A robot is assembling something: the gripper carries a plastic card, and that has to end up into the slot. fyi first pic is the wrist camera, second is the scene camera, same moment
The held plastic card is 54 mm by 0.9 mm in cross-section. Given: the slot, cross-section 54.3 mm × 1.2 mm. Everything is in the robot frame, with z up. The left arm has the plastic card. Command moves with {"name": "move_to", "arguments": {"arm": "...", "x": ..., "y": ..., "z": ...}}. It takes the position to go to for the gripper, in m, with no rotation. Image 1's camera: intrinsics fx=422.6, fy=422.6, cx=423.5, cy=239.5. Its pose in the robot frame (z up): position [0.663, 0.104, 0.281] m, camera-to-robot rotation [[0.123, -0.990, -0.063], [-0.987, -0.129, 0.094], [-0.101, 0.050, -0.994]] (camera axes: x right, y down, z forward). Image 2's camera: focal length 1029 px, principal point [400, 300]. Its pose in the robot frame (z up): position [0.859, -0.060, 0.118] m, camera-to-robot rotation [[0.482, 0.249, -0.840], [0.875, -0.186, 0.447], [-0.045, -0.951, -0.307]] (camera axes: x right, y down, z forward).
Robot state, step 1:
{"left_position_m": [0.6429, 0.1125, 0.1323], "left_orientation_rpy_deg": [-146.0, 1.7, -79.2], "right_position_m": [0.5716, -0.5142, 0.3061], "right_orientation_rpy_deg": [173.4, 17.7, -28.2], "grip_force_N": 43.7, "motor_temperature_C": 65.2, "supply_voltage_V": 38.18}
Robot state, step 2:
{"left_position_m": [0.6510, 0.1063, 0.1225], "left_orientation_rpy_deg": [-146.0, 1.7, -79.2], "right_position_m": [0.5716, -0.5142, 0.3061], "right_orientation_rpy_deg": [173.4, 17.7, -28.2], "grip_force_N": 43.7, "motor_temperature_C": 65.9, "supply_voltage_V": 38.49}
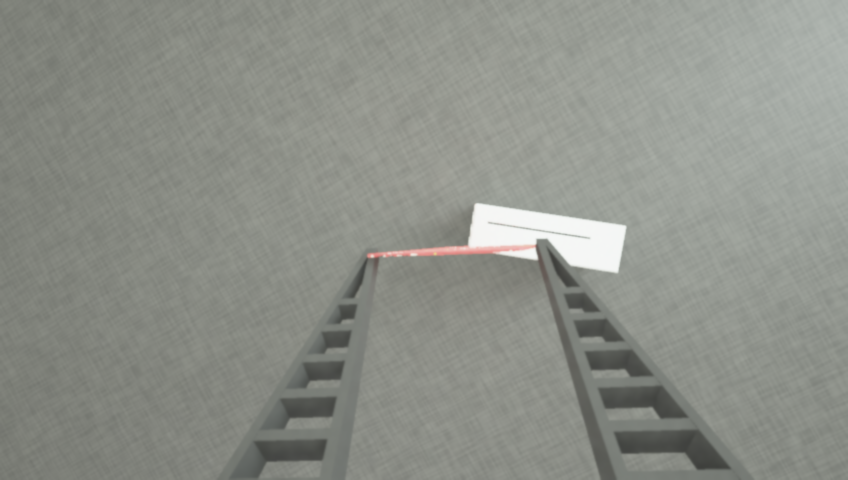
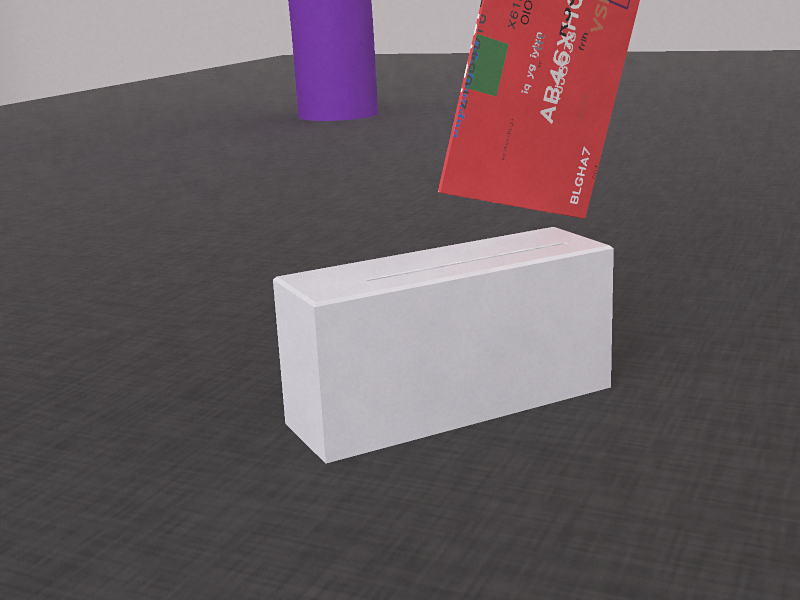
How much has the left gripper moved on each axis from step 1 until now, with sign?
[0.0081, -0.0062, -0.0098]
